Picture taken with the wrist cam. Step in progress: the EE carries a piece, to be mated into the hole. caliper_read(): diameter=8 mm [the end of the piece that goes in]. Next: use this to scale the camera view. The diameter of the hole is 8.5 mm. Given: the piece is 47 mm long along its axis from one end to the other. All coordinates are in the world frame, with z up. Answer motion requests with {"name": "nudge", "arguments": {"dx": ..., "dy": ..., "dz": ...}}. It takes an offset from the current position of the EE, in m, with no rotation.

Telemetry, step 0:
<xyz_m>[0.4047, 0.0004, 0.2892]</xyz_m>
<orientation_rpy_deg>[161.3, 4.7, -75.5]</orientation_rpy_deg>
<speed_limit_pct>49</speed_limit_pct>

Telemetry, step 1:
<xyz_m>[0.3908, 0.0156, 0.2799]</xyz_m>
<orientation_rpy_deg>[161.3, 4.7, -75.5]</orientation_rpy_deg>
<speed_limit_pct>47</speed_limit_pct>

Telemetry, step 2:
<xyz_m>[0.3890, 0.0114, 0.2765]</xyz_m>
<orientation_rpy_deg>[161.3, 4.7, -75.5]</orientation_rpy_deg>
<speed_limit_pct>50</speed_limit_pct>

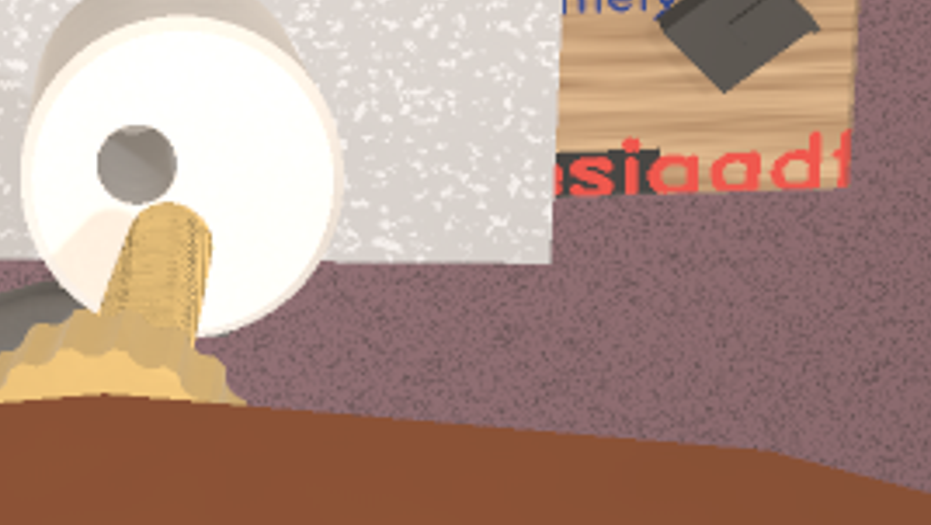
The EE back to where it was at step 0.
{"name": "nudge", "arguments": {"dx": 0.0157, "dy": -0.0110, "dz": 0.0127}}
